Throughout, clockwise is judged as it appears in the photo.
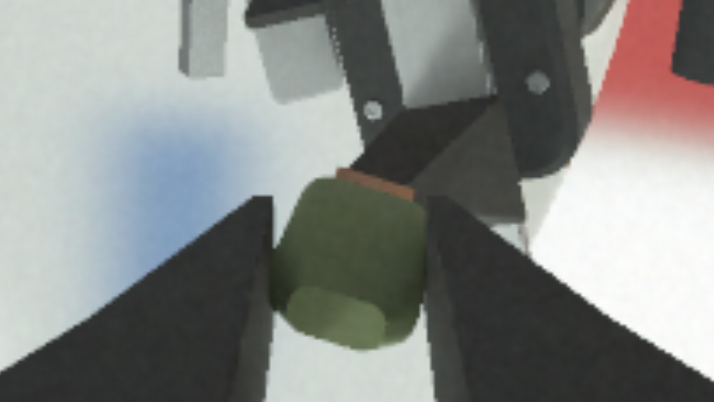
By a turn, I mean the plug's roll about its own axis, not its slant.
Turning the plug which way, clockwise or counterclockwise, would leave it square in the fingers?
counterclockwise
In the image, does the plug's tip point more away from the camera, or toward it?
away
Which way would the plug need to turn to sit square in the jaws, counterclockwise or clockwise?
counterclockwise
